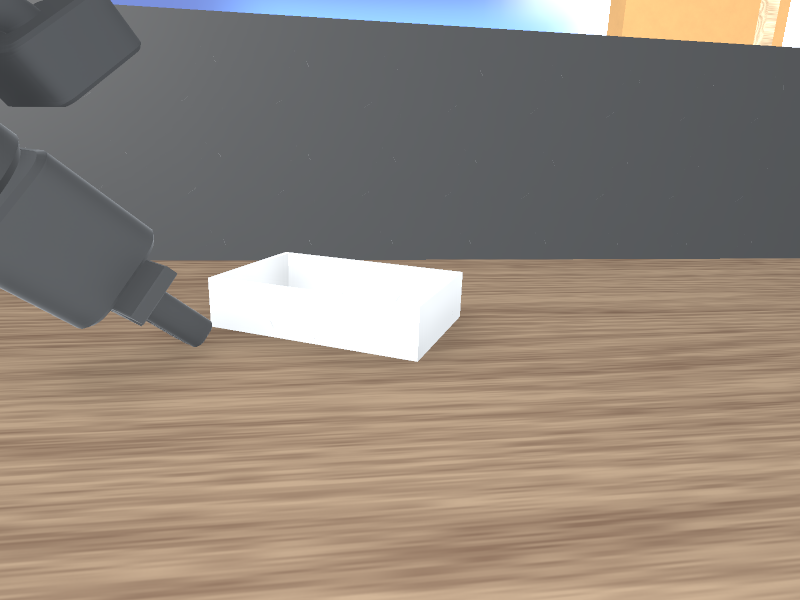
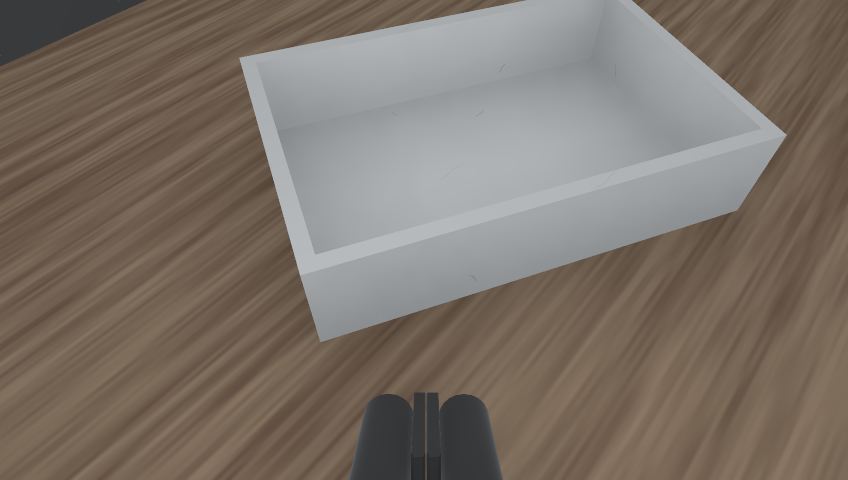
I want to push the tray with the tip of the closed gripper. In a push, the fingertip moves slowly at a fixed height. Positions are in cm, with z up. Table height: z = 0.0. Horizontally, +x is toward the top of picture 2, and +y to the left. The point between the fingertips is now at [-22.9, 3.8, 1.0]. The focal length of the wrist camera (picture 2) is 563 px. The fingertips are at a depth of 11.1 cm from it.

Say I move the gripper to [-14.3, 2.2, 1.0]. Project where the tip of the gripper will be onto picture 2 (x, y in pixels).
[482, 135]

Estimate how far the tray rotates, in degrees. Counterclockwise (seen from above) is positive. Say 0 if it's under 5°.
-19

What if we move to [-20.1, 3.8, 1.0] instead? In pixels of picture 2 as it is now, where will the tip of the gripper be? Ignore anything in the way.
[425, 304]
